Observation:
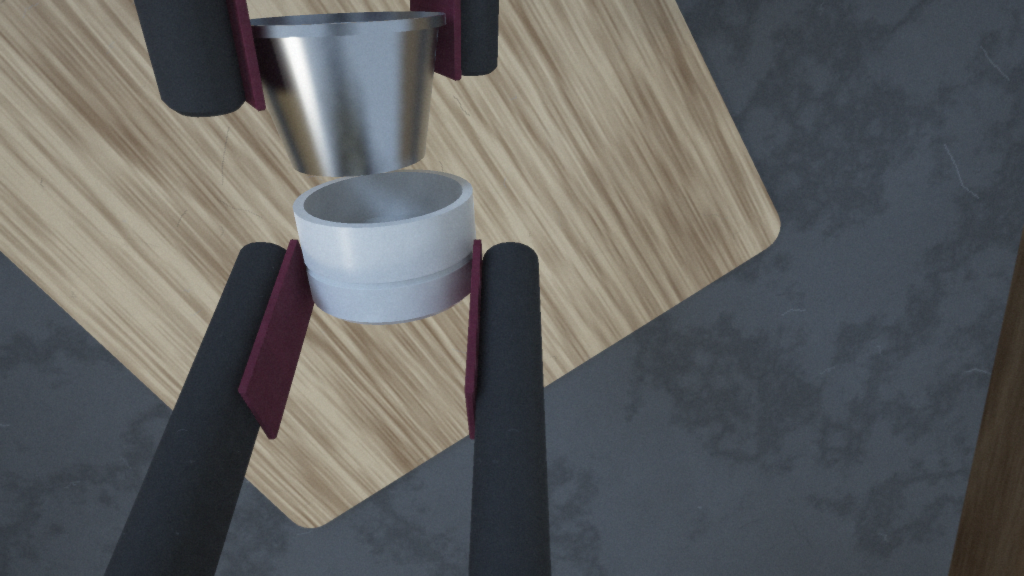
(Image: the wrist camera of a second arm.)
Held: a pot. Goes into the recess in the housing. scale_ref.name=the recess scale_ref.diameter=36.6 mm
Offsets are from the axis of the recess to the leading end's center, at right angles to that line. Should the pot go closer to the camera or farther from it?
Closer
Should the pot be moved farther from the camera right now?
No
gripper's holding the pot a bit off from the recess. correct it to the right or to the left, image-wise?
to the right
